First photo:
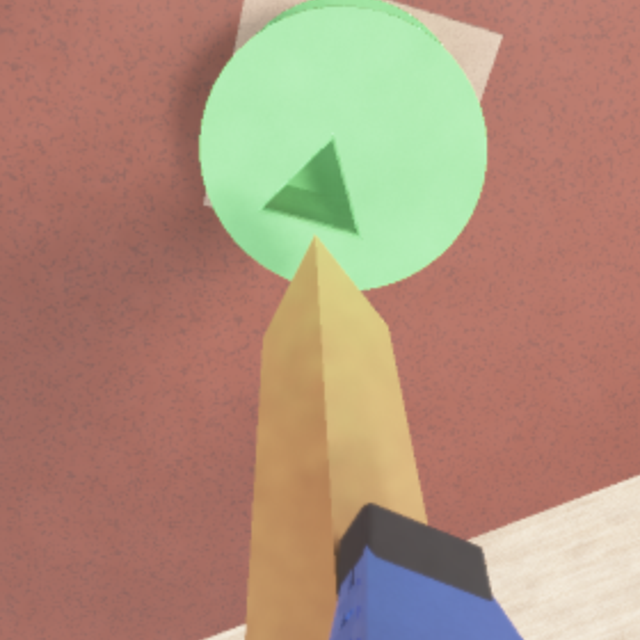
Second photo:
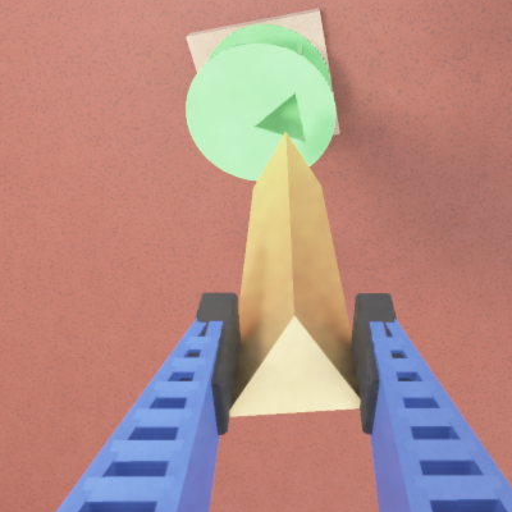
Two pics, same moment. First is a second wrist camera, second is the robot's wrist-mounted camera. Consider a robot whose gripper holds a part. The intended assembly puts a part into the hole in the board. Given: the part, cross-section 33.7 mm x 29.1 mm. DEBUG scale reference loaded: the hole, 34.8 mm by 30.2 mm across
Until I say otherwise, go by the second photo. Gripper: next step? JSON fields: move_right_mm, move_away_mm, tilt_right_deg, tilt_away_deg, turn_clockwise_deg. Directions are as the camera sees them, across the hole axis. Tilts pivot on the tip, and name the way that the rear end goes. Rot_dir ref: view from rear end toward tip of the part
{"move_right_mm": -2.8, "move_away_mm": 7.1, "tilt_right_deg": -2, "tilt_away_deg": 6, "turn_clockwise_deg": 20}
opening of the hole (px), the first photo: x=316, y=196
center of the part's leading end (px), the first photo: x=322, y=301
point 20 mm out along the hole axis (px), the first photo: x=313, y=215
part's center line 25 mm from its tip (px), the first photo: x=325, y=355
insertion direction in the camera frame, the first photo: [-0.01, -0.45, 0.89]
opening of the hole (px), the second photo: x=285, y=121
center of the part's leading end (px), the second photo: x=286, y=168
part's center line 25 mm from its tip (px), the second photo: x=287, y=192
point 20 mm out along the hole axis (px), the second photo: x=284, y=135
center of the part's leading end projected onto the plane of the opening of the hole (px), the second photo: x=290, y=111
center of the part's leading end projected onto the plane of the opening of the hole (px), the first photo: x=330, y=213
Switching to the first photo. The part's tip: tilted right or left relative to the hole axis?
left
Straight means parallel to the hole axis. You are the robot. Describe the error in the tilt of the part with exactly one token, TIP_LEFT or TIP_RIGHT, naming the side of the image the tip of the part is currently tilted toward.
TIP_LEFT
